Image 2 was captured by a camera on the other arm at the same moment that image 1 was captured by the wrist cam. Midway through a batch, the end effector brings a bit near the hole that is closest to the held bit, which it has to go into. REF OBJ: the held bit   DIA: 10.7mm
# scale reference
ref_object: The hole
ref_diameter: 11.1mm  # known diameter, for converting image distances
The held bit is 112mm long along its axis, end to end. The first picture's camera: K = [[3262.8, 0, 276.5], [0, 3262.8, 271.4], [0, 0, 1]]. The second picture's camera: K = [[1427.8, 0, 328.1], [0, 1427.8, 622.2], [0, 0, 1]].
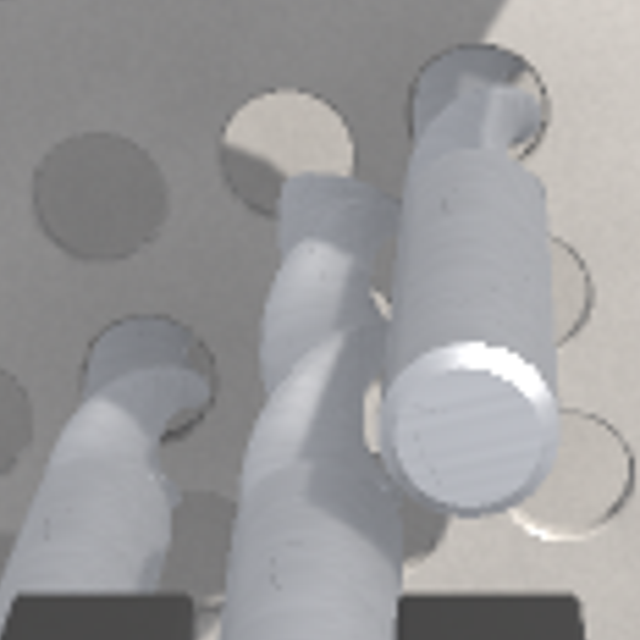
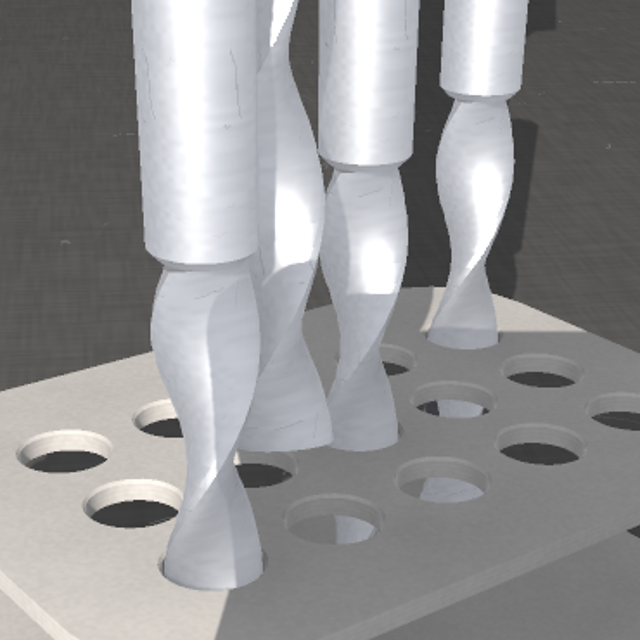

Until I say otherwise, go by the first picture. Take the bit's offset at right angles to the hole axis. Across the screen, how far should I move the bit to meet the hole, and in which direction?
5.3 mm to the left
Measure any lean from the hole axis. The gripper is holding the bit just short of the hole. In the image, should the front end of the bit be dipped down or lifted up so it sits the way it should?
down
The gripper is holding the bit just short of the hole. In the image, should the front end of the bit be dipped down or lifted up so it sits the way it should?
down
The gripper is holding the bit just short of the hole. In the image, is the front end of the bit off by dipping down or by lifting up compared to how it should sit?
up
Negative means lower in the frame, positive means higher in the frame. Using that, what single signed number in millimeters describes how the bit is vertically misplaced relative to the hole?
-1.5 mm
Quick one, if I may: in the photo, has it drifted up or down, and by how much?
Down, 1.5 mm
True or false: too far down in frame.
True
